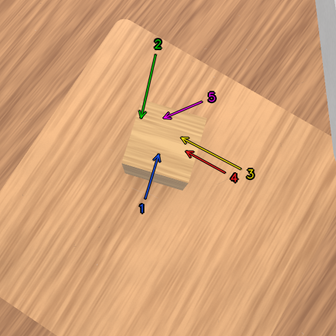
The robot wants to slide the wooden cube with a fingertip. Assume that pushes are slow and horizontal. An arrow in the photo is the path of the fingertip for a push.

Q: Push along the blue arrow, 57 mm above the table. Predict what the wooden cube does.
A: It slides along with almost no turn.

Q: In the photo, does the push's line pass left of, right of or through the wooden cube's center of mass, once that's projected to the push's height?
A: Through it

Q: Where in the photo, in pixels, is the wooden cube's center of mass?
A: (163, 147)

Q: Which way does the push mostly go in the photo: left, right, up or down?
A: up

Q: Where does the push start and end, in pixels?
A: From (145, 198) to (158, 154)
